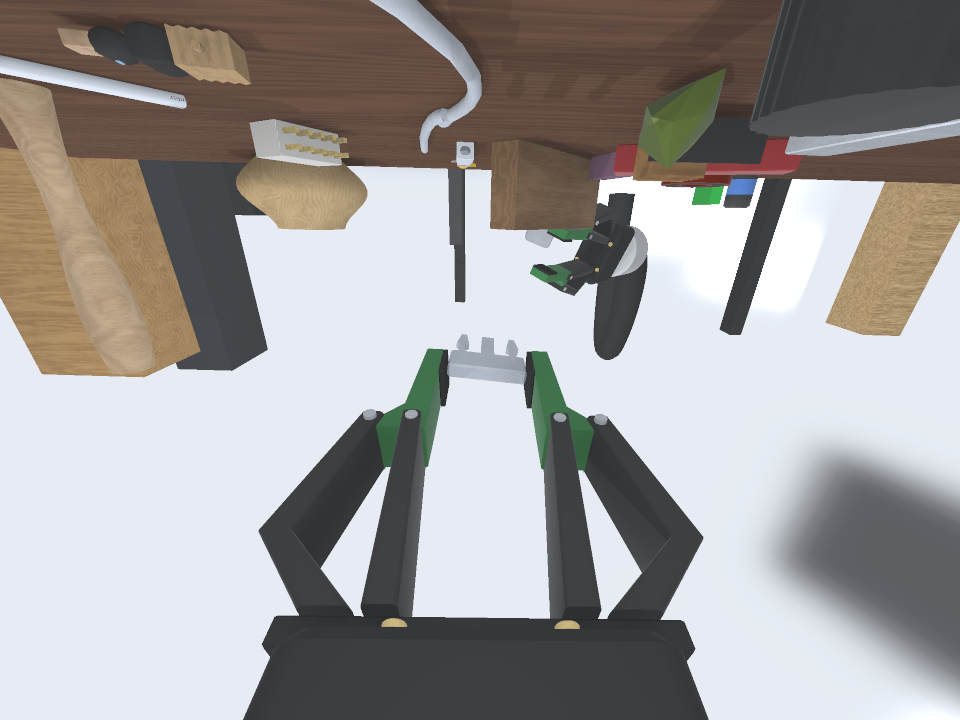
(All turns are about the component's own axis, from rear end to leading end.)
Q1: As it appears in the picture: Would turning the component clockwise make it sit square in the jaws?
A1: No
